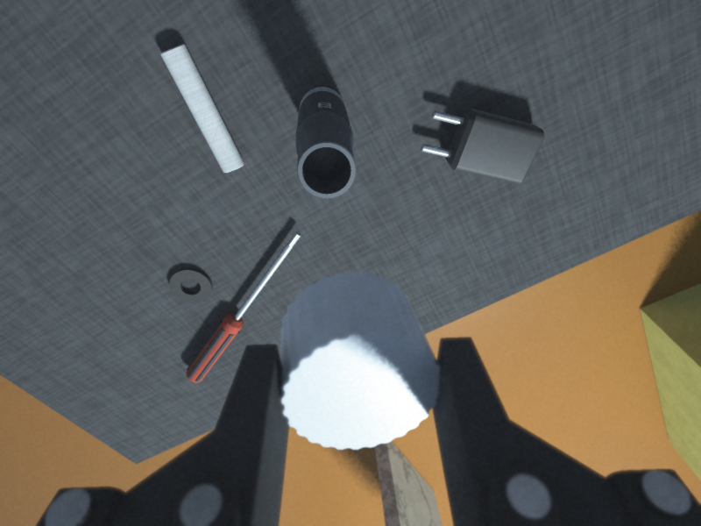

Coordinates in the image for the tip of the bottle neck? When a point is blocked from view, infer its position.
[326, 171]
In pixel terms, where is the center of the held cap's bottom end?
[348, 328]
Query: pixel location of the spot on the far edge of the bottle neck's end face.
[329, 197]
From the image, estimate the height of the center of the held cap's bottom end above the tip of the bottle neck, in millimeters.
87.4 mm
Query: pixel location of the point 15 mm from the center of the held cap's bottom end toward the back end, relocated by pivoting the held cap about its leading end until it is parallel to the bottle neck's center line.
[354, 387]
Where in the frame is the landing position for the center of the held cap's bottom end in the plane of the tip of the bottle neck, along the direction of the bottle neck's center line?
[332, 172]
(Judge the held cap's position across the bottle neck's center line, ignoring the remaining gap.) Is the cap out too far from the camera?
Yes
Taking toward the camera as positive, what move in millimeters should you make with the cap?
0.7 mm
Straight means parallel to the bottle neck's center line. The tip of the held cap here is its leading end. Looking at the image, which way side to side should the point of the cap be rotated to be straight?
Right
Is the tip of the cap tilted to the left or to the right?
The tip is tilted to the left.
